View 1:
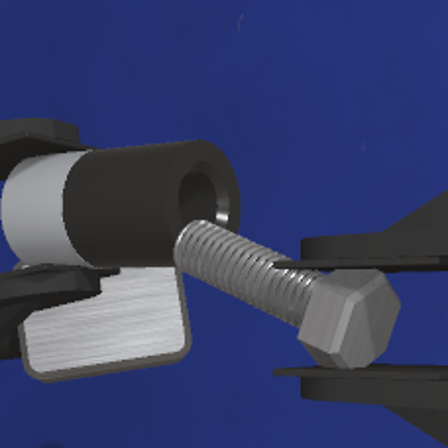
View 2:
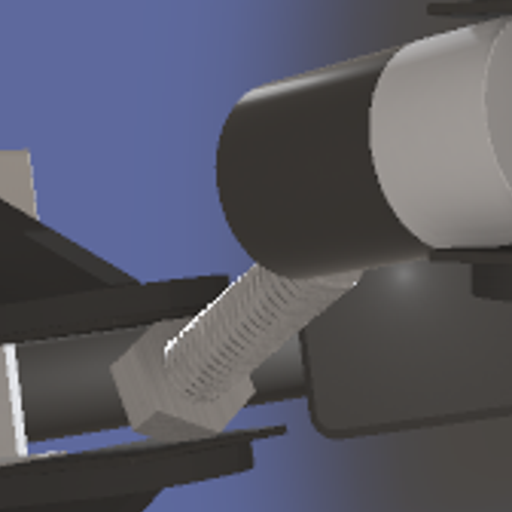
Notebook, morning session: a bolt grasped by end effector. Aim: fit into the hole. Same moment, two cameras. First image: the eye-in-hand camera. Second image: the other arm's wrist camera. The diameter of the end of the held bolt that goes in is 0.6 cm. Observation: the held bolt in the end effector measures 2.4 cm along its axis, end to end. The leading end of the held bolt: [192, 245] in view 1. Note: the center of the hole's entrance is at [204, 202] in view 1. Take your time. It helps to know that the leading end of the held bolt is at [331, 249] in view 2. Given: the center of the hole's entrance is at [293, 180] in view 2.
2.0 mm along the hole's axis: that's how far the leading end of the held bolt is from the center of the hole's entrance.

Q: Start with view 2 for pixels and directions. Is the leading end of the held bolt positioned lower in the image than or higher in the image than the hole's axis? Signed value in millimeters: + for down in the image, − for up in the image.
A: 5.3
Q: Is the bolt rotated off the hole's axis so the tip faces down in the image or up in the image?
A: up
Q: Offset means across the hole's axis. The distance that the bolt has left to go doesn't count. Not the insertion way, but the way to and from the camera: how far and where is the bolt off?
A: 4.2 mm too far from the camera
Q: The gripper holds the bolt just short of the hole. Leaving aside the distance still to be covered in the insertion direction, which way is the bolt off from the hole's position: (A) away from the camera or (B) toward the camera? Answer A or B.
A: A
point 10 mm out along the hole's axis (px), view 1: [281, 198]
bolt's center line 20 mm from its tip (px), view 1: [340, 314]
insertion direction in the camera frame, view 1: [-0.85, 0.01, 0.53]
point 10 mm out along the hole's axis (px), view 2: [200, 201]
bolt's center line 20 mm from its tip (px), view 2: [190, 373]
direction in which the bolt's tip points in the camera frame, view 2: [0.60, -0.51, -0.61]
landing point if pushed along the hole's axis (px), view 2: [350, 246]
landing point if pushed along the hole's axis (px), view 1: [177, 245]
